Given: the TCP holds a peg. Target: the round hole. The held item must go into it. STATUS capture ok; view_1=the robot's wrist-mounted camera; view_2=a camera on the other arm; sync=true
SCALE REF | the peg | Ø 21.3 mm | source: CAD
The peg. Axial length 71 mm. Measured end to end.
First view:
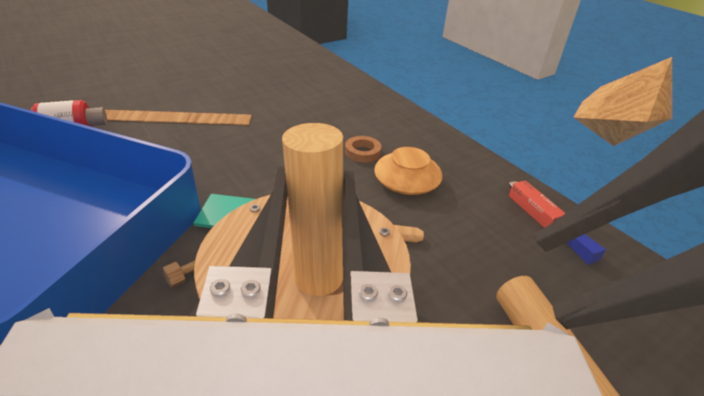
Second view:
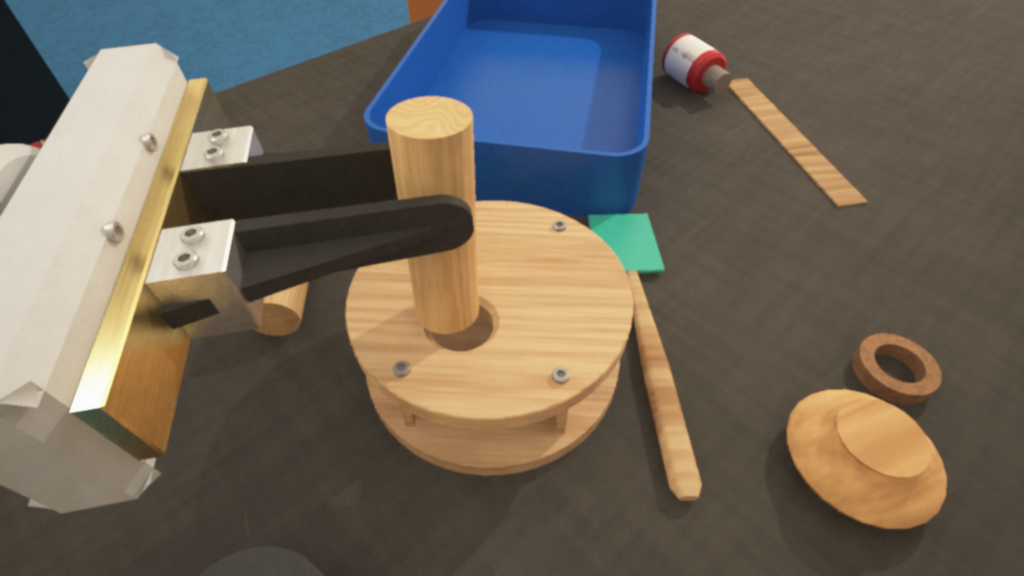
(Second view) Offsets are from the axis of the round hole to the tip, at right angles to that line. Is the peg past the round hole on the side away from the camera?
Yes
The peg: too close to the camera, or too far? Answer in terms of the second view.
Too far
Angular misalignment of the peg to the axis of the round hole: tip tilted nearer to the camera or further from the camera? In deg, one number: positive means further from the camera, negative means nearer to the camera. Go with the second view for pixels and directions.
-2
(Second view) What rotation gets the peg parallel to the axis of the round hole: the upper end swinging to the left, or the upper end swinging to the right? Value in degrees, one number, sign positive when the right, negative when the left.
-2
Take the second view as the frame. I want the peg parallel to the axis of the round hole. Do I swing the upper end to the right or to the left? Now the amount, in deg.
Left, 2°
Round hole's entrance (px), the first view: x=330, y=273
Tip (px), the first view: x=319, y=277
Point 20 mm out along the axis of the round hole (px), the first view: x=331, y=241
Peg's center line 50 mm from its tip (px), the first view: x=314, y=185
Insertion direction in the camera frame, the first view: [-0.05, 0.78, 0.62]
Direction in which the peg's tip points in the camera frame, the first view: [-0.01, 0.81, 0.59]
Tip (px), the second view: x=447, y=309
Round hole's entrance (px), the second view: x=461, y=321
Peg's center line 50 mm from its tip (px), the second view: x=436, y=187
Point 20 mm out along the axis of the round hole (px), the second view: x=456, y=281
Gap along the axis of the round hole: 1.4 mm
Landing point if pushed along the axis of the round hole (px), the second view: x=448, y=312
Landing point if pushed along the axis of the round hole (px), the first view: x=319, y=279
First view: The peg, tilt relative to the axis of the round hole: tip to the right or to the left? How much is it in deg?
Right, 2°
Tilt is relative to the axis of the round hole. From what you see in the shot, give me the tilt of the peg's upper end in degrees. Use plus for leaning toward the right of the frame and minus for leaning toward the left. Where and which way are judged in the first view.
-2°
